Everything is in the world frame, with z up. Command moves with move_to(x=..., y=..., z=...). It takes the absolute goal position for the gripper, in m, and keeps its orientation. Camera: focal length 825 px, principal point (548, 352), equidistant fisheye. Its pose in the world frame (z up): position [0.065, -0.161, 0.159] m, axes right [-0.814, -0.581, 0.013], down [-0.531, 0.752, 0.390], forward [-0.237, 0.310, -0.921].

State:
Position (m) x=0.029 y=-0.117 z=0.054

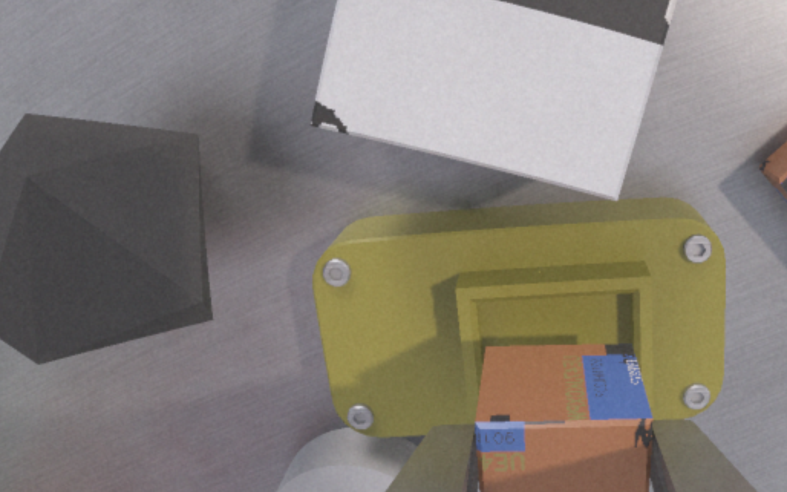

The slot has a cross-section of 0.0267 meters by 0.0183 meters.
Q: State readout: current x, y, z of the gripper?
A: x=0.029 y=-0.117 z=0.054
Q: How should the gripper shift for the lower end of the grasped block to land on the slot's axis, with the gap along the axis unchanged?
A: move_to(x=0.031, y=-0.119, z=0.054)
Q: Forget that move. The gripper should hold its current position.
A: move_to(x=0.029, y=-0.117, z=0.054)
